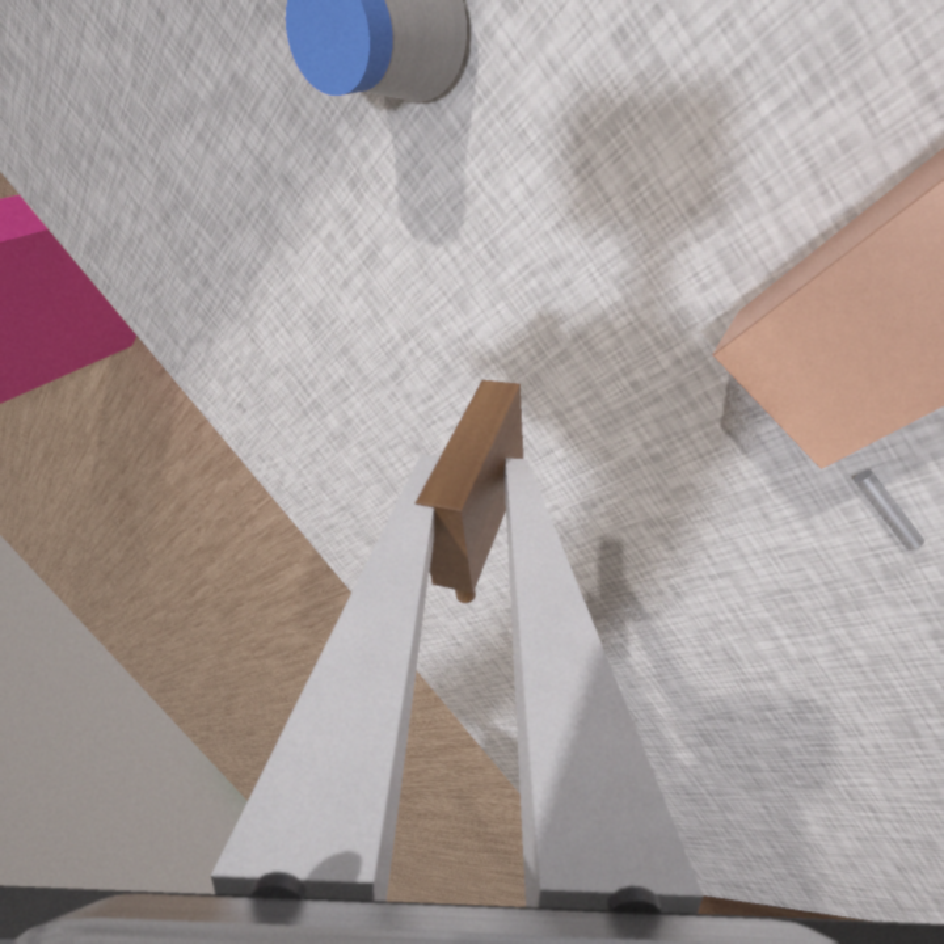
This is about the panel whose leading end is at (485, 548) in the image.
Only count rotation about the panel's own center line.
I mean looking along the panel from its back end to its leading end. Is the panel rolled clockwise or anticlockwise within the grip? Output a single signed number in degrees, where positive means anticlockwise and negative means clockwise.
-17

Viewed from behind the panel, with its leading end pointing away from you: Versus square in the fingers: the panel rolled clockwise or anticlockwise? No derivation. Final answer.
clockwise
